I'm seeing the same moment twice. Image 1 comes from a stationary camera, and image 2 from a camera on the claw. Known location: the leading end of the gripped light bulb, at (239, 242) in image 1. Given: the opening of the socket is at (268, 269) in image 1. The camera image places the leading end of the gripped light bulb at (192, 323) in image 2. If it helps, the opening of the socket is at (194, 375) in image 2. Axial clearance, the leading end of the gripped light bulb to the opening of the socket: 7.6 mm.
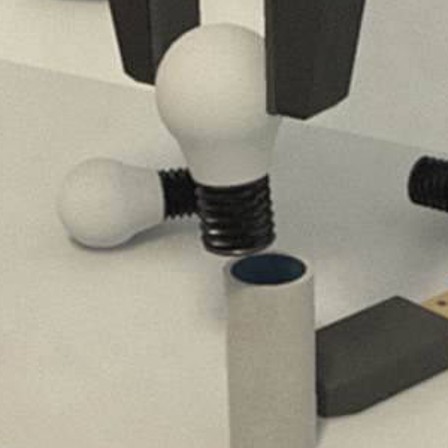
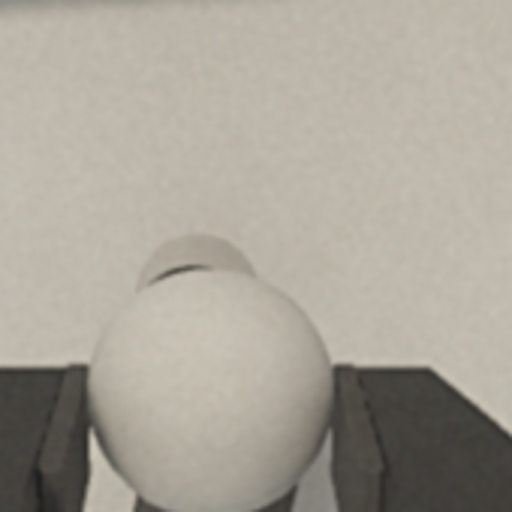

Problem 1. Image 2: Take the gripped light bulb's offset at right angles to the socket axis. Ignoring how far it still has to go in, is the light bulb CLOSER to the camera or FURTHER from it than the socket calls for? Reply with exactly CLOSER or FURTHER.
CLOSER
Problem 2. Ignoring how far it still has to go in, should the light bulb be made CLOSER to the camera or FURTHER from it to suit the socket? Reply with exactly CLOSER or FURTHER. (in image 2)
FURTHER
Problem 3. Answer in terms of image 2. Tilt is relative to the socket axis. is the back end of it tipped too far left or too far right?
right
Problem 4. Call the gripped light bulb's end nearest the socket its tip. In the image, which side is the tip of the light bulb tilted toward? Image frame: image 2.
Left
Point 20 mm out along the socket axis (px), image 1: (265, 154)
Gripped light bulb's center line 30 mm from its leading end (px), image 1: (218, 58)
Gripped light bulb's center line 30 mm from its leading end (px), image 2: (215, 410)
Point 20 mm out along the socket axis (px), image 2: (192, 439)
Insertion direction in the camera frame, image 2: [0.00, -0.24, 0.97]
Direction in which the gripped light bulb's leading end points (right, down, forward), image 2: [-0.07, -0.22, 0.97]
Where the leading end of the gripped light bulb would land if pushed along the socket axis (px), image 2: (193, 303)
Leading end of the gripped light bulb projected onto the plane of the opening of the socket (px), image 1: (240, 286)
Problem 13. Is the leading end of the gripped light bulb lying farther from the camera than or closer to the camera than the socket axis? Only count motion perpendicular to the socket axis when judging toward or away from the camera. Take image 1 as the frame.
Closer
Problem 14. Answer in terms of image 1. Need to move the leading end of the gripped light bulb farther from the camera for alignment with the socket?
Yes
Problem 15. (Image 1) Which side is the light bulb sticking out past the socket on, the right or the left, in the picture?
left
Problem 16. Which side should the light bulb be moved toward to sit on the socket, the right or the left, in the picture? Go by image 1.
right
